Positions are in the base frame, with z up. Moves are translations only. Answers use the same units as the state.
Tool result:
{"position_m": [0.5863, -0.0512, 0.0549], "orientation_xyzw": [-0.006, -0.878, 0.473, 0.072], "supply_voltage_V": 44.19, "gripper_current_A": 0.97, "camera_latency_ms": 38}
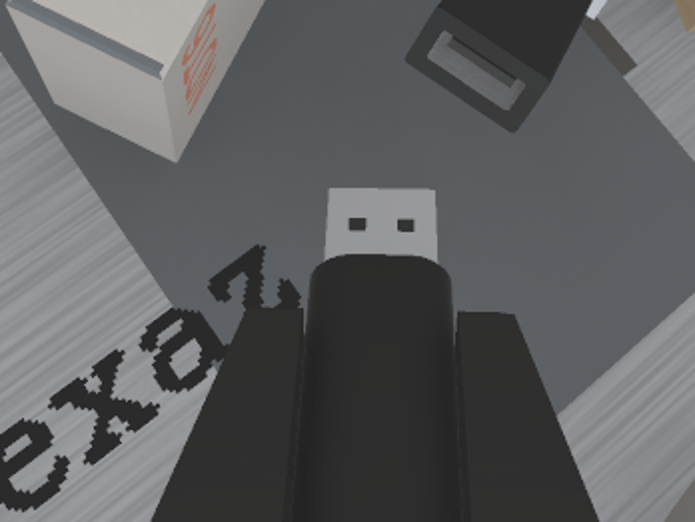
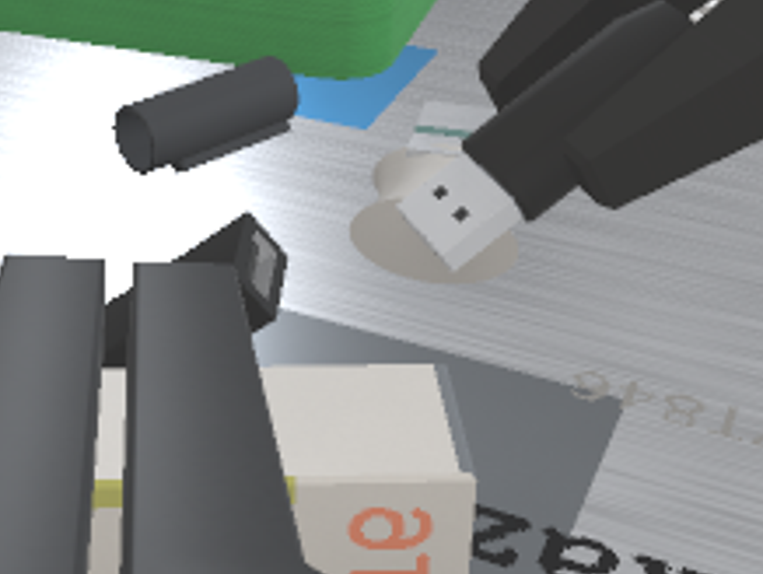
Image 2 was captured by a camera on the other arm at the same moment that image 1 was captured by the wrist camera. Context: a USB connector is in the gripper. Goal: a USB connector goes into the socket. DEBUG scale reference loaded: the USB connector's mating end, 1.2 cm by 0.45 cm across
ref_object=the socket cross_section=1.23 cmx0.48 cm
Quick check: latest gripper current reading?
0.97 A
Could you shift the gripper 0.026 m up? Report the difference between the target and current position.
[0.0000, 0.0000, 0.0260]
